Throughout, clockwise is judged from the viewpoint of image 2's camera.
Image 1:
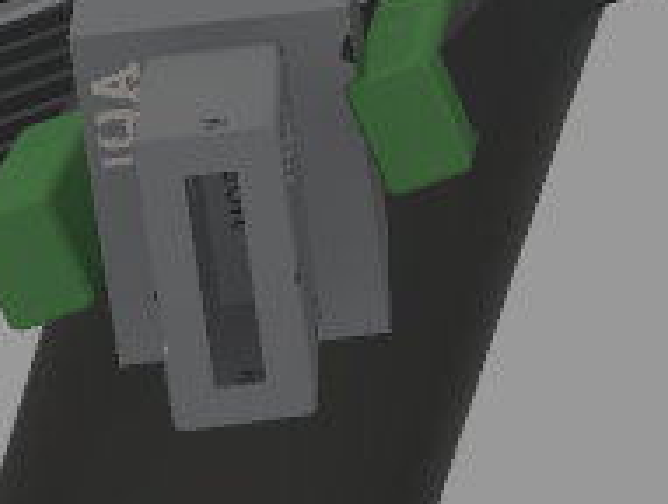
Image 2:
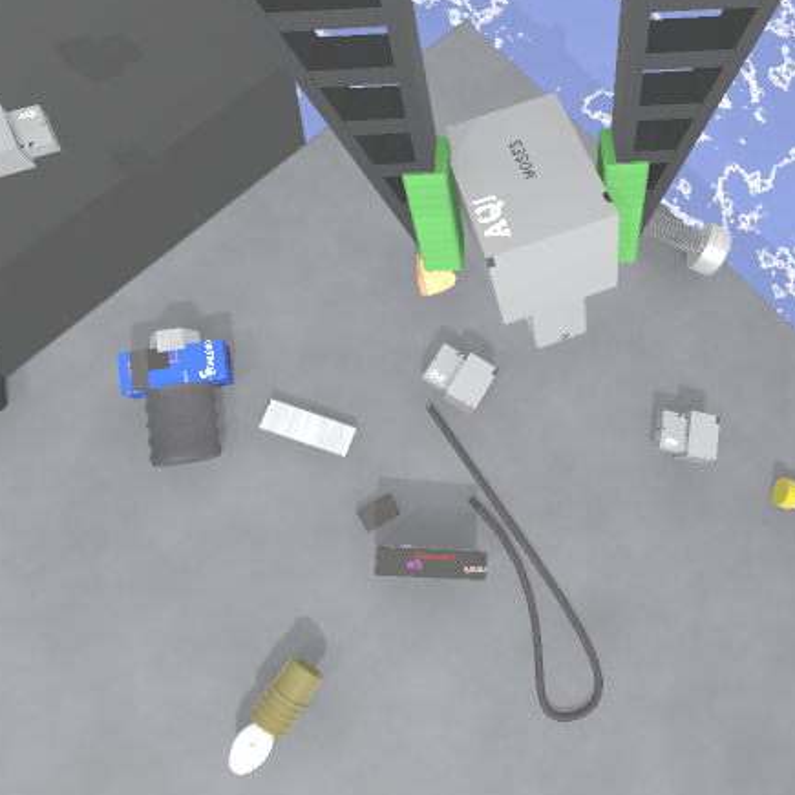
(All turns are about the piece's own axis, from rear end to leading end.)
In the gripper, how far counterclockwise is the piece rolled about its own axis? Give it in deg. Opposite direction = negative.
+16
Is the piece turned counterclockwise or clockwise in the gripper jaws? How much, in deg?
16° counterclockwise
